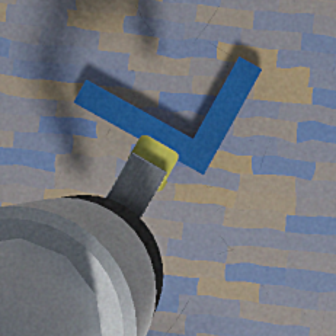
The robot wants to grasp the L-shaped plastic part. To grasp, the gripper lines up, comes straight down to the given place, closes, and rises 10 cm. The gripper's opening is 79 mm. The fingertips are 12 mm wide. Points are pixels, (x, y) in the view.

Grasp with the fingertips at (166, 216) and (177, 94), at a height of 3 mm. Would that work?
Yes
